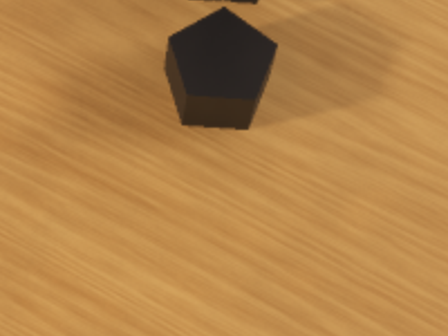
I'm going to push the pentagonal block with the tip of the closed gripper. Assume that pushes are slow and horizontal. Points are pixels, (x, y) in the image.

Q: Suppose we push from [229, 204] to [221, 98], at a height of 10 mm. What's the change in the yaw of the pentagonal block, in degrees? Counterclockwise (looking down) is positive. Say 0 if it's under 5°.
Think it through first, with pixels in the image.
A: In the image, it goes mostly up.
The center of mass is at [219, 71].
The push's line passes through the center of mass.
Pushing up, through the center of mass, slides it with almost no turn.
Answer: 0
